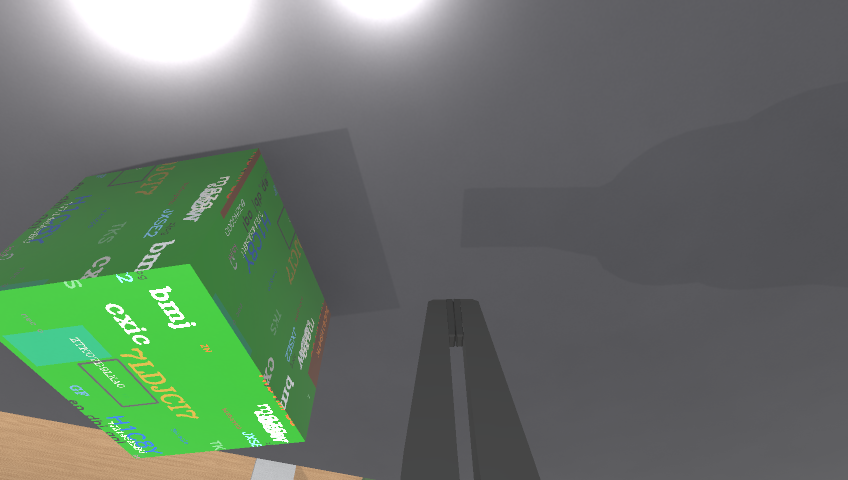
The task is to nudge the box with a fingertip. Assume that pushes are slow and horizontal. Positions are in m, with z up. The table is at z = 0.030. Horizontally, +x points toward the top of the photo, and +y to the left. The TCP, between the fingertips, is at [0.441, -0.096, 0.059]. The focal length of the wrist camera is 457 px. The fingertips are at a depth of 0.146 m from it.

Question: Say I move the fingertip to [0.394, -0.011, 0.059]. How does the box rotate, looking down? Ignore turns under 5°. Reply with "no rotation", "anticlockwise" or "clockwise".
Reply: clockwise

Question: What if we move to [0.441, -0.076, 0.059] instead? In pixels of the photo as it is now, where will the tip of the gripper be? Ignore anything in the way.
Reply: [390, 304]

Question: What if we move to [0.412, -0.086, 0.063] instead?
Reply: [423, 370]

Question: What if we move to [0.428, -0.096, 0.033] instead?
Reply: [447, 277]

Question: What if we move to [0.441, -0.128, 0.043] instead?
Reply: [541, 269]
